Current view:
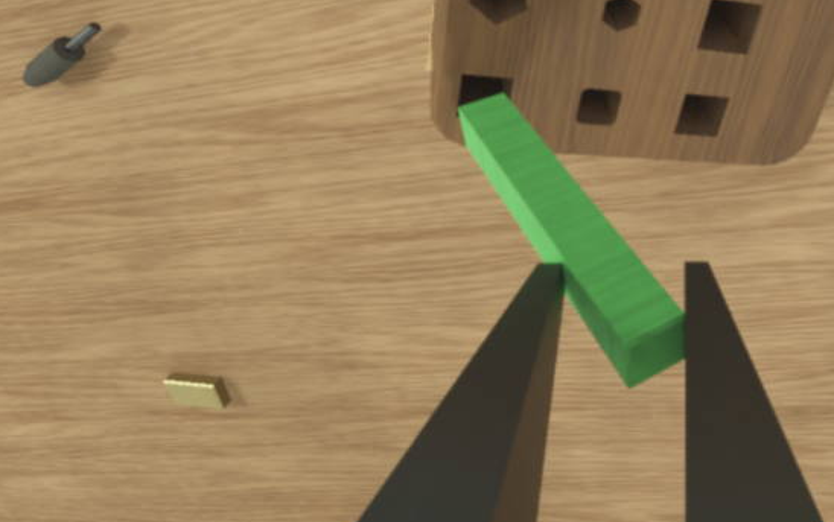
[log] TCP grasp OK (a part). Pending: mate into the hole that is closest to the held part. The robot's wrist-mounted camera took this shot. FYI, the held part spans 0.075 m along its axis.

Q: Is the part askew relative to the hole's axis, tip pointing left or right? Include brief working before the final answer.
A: Tip at (483, 118)
50 mm back along its center line: (584, 253)
If it were straight, that would be at (497, 281)
The difference has a component of 89.4 px right
At about 6.01 px/mm, that's 89.4 / 6.01 = 14.9 mm
Its rear end leans asin(14.9 / 50) = 17° that way, so its tip points left
Final answer: left
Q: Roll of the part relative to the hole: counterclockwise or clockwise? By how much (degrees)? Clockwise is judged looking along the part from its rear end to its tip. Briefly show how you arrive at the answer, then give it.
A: Across its tip, its midline runs from (464, 124) to (503, 111)
Matched to the hole, that would run from (463, 119) to (503, 116)
So it's rolled about 16° counterclockwise
Final answer: counterclockwise, 16 deg
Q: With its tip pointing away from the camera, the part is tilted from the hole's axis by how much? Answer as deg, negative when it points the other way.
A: +2
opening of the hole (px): (485, 98)
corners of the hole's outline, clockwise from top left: (461, 73), (514, 78), (507, 121), (456, 117)
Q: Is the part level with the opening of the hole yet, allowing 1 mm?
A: no
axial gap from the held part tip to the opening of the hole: 8.7 mm
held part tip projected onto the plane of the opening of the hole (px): (482, 97)
